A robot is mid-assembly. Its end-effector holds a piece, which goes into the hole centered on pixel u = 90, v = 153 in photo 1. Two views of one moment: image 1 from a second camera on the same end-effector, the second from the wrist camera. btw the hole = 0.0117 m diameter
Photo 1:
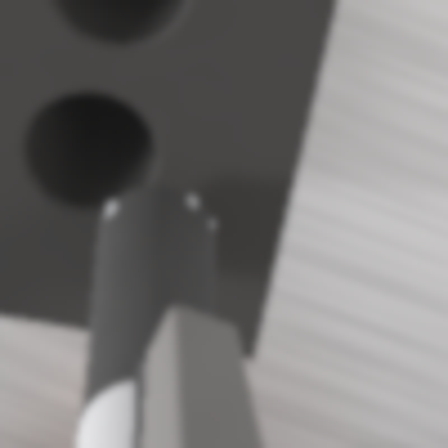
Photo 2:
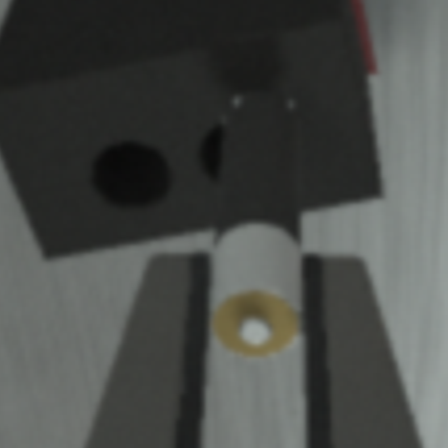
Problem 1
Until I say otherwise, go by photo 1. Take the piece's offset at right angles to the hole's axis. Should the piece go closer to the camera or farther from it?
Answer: Closer
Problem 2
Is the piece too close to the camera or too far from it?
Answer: Too far
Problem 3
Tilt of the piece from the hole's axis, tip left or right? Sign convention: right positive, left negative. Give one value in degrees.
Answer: -2
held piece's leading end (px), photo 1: (156, 235)
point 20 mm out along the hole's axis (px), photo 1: (71, 263)
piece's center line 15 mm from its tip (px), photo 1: (153, 321)
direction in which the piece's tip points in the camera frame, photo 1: [0.03, -0.52, 0.86]
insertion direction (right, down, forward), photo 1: [0.06, -0.52, 0.85]
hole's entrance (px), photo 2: (240, 154)
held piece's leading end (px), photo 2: (262, 121)
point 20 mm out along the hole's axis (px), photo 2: (237, 238)
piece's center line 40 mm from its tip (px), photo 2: (256, 302)
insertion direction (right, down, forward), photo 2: [0.01, -0.58, 0.81]
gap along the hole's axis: 0.0037 m
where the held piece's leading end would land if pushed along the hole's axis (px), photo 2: (262, 107)
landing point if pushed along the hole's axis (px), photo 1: (158, 216)
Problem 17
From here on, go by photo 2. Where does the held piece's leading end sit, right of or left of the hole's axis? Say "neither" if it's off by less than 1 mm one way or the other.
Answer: right
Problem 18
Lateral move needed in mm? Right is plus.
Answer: -3.1 mm
